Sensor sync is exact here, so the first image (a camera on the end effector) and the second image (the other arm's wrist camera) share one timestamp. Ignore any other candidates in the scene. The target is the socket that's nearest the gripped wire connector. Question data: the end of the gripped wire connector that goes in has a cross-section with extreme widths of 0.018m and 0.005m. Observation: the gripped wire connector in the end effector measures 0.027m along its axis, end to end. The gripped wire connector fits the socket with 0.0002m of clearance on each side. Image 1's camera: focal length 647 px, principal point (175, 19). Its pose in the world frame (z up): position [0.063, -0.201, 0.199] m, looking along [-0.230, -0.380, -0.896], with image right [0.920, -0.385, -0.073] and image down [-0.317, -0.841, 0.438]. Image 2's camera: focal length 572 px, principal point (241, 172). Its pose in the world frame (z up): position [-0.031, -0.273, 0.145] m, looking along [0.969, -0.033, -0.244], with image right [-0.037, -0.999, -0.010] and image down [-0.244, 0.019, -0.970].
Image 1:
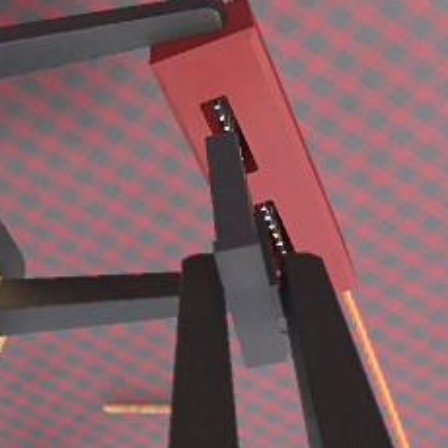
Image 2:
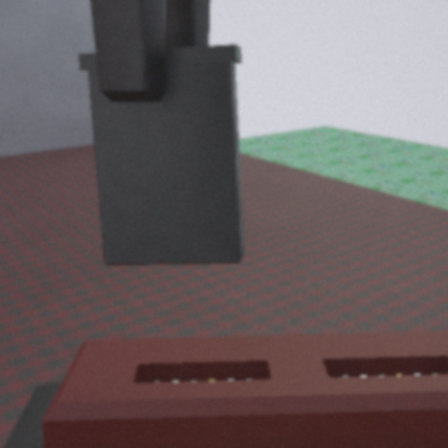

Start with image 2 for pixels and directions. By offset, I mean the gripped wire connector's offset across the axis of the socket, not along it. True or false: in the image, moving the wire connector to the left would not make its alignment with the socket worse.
False
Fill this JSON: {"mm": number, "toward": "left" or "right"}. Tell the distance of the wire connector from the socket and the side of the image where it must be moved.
{"mm": 3.2, "toward": "right"}
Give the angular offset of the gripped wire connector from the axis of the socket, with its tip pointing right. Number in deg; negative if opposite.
2
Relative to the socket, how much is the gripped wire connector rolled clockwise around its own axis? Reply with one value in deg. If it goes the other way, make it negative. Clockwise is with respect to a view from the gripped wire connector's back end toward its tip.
9
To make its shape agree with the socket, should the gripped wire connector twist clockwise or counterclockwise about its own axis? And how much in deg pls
9° counterclockwise
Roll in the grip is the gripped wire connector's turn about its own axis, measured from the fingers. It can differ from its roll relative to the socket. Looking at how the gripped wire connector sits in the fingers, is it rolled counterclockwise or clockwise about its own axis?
counterclockwise
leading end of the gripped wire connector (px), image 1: (231, 179)
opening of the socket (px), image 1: (229, 138)
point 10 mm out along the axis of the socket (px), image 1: (234, 171)
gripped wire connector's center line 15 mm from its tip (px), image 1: (241, 242)
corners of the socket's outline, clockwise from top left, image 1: (198, 104), (225, 94), (259, 170), (233, 179)
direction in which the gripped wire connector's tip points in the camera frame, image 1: [-0.02, -0.37, 0.93]
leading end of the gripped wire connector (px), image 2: (175, 259)
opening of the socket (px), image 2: (202, 371)
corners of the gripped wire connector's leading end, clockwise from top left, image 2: (103, 266), (116, 255), (245, 253), (241, 264)
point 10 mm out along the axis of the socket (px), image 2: (201, 301)
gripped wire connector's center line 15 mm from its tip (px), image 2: (167, 145)
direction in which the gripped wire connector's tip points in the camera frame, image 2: [0.05, 0.99, 0.14]
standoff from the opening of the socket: 15.8 mm
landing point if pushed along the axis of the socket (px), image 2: (178, 371)
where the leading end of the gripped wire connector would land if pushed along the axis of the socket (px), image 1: (224, 124)
